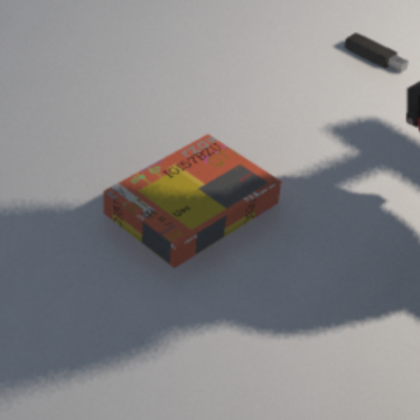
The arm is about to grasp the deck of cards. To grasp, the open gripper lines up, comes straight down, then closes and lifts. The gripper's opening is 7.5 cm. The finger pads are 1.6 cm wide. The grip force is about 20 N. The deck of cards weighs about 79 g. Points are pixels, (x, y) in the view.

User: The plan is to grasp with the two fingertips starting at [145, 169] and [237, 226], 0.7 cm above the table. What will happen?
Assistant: It's held firmly, and lifts cleanly.
